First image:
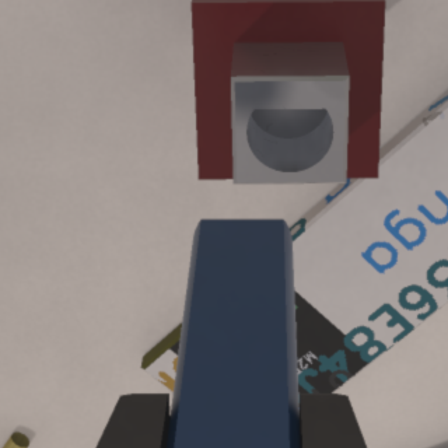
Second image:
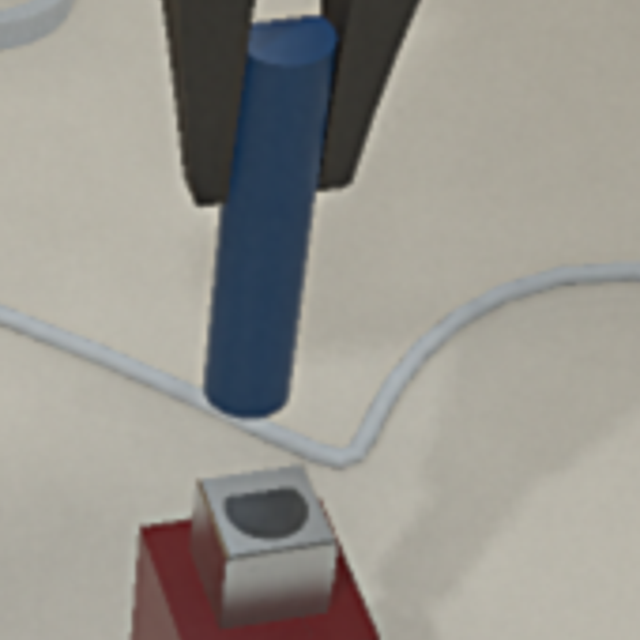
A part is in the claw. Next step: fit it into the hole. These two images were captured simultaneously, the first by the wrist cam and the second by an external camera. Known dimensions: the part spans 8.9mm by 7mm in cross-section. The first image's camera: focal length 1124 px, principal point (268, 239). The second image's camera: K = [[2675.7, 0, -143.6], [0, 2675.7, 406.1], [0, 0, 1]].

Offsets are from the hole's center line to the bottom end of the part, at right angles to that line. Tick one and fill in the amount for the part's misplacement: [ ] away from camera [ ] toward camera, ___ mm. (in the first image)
Away from camera, 2.2 mm
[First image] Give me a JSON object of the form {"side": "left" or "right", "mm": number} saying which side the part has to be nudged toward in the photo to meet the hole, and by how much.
{"side": "right", "mm": 4.6}
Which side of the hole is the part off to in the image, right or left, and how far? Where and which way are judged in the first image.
Left, 4.6 mm
